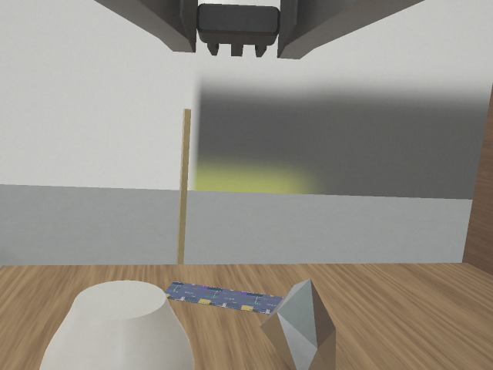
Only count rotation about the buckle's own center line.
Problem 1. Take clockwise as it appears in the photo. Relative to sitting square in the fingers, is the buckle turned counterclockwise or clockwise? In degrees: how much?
Counterclockwise, 1.3°
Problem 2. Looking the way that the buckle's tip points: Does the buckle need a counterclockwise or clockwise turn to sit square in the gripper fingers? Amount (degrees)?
Clockwise, 1.3°
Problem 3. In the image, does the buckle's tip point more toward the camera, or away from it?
Away
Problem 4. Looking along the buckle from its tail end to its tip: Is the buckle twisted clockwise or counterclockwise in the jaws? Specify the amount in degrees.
Counterclockwise, 1.3°
